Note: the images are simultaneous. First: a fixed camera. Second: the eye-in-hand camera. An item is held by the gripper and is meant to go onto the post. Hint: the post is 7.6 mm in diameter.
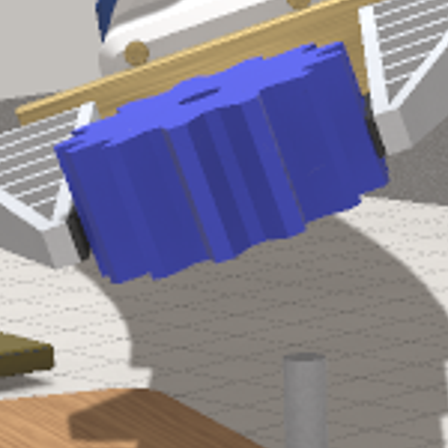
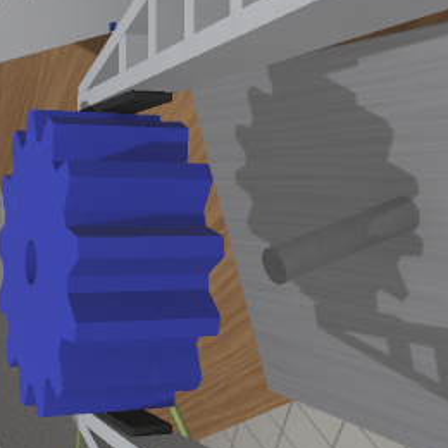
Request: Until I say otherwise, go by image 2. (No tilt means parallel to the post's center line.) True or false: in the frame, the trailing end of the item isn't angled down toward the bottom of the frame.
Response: True

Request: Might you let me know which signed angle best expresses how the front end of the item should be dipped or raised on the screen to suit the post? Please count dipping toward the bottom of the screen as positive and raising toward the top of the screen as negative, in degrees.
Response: -18°

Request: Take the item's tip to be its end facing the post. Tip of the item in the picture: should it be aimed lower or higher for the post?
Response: higher

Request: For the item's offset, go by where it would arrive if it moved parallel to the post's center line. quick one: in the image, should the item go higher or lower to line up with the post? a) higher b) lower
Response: b

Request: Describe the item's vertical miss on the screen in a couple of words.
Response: Too far up

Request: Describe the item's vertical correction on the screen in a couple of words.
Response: Move it down

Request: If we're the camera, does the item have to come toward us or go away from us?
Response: away from us

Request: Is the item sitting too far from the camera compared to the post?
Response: No

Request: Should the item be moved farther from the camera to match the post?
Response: Yes
